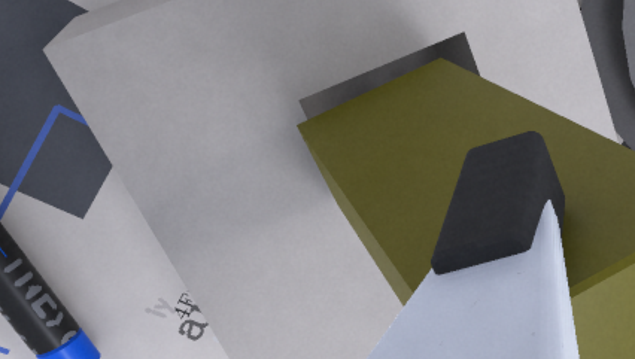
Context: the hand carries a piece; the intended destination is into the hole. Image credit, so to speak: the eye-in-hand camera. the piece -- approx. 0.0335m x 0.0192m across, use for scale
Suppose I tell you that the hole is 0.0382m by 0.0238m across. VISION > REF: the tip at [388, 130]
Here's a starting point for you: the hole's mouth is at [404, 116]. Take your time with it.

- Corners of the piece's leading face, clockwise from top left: [300, 126], [438, 61], [468, 134], [338, 199]
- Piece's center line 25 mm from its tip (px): [418, 158]
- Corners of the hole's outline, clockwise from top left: [298, 100], [464, 31], [500, 130], [345, 199]
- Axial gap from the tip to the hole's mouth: 2.6 mm
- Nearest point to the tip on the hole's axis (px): [406, 118]
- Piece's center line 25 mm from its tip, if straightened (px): [414, 160]
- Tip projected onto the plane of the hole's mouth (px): [385, 128]
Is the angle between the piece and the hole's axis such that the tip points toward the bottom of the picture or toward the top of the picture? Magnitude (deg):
1° down
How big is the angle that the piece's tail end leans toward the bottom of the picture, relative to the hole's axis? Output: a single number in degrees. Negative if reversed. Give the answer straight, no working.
-1
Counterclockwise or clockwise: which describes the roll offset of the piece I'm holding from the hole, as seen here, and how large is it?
Counterclockwise, 2°.
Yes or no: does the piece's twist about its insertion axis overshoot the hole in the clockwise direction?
No
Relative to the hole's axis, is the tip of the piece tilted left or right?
Left
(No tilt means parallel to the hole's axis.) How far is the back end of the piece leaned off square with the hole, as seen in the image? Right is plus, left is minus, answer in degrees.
2°
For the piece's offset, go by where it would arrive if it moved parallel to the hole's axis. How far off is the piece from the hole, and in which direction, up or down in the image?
2.2 mm down
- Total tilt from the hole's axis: 2°
